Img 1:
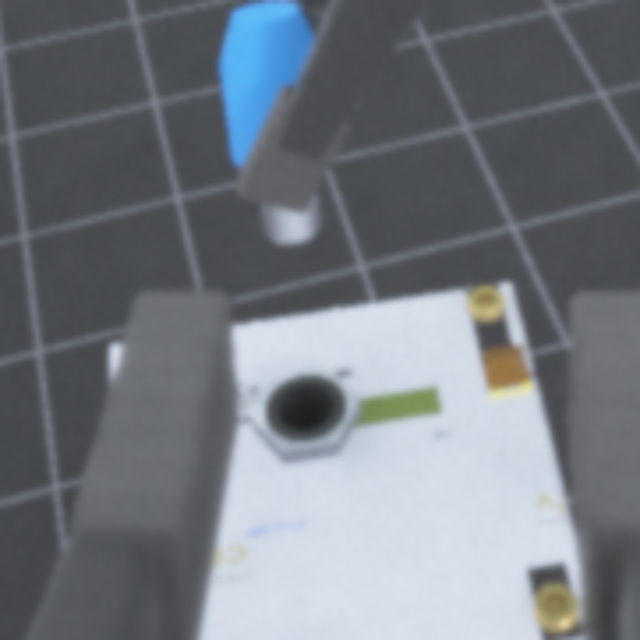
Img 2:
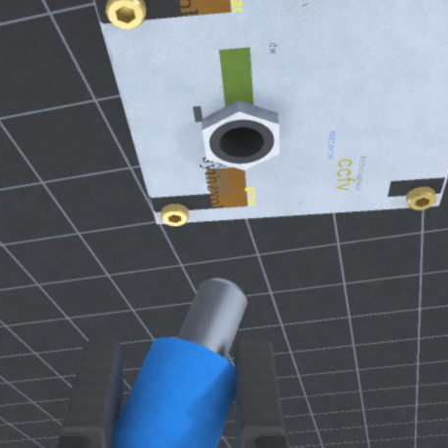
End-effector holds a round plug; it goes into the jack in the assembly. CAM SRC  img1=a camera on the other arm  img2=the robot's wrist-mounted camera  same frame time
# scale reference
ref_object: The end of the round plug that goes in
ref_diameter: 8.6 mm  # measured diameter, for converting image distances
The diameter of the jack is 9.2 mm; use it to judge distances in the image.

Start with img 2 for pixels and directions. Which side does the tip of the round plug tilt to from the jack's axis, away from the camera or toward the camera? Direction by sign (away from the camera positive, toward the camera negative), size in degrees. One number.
-1
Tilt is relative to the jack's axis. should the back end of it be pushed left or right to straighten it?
right
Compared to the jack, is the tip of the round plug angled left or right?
Right.
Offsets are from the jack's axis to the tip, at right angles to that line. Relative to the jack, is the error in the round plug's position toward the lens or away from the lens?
Toward the lens
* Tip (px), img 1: (293, 235)
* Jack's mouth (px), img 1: (305, 407)
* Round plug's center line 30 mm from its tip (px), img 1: (270, 50)
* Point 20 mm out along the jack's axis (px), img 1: (293, 324)
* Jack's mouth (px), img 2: (241, 142)
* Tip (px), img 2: (225, 288)
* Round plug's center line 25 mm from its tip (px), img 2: (168, 429)
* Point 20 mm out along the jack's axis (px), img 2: (246, 221)
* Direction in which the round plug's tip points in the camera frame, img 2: [0.36, -0.75, 0.56]
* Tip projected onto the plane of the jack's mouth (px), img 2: (221, 137)
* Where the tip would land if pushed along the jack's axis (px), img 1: (315, 386)
